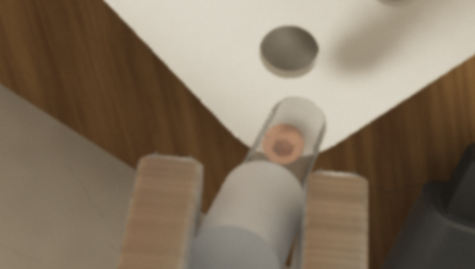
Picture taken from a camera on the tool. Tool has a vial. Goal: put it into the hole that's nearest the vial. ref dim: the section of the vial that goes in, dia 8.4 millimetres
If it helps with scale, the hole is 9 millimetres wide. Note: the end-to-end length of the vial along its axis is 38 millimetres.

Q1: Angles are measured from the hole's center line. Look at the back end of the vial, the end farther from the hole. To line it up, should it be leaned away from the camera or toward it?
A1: Away

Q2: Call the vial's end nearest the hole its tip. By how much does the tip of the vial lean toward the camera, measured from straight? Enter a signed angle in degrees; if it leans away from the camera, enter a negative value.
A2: -7°

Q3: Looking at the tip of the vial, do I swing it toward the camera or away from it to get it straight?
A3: Toward

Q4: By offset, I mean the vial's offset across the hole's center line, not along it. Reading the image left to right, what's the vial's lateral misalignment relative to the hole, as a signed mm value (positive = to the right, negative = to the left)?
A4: +1.9 mm

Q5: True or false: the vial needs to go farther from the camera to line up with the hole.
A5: False

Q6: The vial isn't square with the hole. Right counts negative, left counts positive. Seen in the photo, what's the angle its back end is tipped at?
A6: 10°
